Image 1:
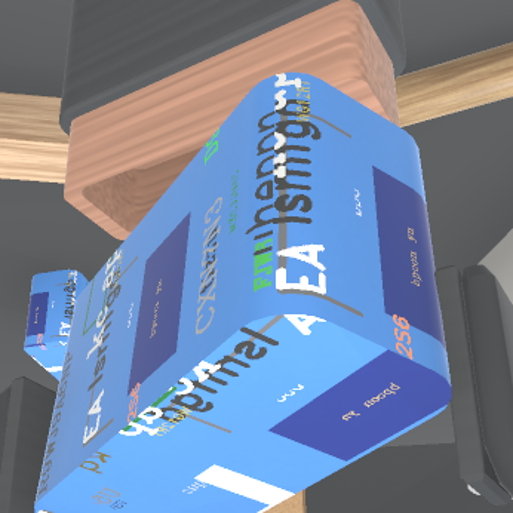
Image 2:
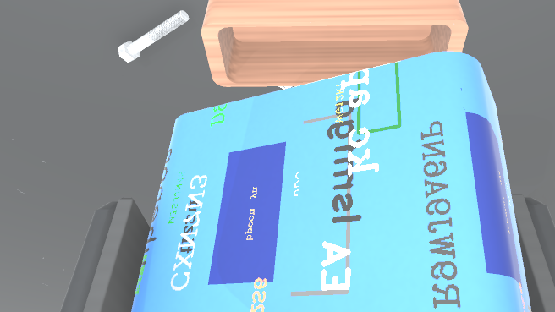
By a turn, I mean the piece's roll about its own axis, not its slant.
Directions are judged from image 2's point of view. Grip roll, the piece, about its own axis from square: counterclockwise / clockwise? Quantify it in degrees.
counterclockwise, 26.7 degrees
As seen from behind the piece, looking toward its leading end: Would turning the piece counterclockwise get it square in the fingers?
no
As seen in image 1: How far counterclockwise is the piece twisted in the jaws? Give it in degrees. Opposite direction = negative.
26.7
